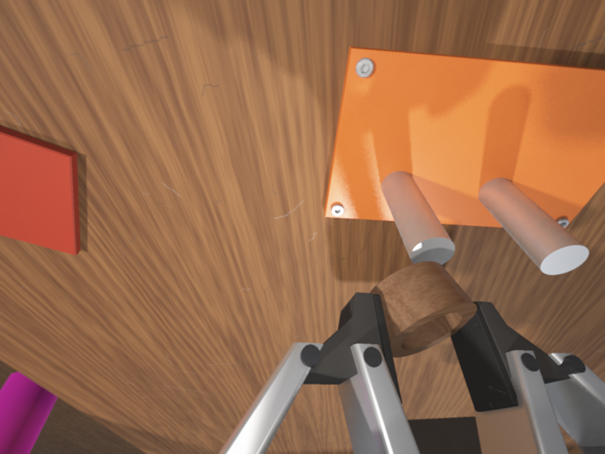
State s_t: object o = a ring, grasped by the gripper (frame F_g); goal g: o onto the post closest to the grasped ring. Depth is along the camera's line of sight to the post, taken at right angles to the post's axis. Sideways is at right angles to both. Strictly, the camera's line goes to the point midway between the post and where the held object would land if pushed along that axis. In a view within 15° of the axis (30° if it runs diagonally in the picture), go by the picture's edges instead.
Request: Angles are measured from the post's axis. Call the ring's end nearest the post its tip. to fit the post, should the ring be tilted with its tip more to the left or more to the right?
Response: right

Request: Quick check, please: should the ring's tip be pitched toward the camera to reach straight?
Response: No

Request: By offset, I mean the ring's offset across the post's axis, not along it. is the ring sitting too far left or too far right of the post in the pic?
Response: too far left

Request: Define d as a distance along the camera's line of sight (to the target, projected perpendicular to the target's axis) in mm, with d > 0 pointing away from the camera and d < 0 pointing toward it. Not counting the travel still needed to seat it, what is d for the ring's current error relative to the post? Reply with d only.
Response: 1.3
